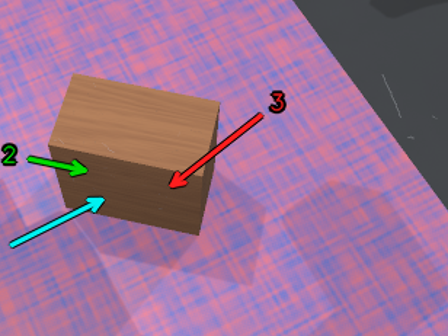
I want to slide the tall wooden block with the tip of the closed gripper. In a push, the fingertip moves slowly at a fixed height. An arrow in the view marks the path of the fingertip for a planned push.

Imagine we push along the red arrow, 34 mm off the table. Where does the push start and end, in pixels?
From [260, 115] to [172, 185]

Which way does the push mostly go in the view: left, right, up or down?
left

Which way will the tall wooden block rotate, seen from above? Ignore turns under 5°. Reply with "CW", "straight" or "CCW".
CW
